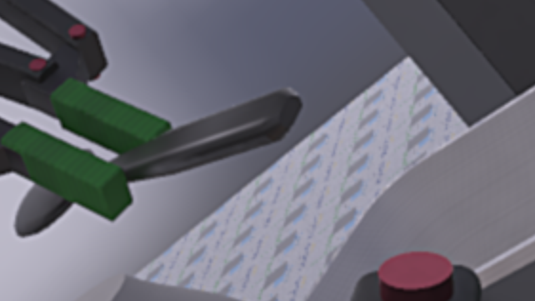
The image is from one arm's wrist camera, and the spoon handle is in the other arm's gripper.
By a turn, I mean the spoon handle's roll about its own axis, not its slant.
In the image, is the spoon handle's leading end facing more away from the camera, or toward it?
Toward
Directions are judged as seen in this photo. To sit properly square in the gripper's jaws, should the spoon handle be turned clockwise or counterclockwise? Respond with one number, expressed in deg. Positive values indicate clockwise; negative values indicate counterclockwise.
16
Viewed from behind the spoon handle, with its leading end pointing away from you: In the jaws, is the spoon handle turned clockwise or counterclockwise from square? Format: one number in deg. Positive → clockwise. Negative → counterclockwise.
16
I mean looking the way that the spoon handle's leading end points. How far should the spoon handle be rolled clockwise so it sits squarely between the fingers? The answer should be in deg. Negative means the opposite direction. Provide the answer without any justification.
-16
